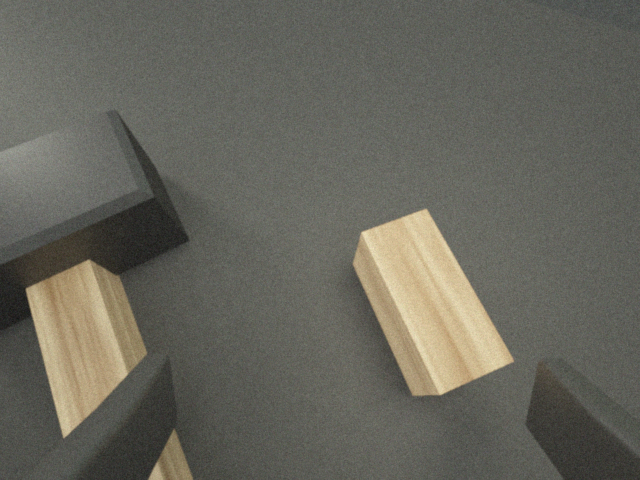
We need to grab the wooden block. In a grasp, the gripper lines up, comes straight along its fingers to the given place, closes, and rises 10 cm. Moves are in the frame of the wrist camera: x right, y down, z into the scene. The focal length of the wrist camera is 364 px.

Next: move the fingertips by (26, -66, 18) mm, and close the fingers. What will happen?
The fingers miss it, and close on air.

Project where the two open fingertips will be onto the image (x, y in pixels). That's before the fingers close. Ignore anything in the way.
(278, 163) and (580, 167)
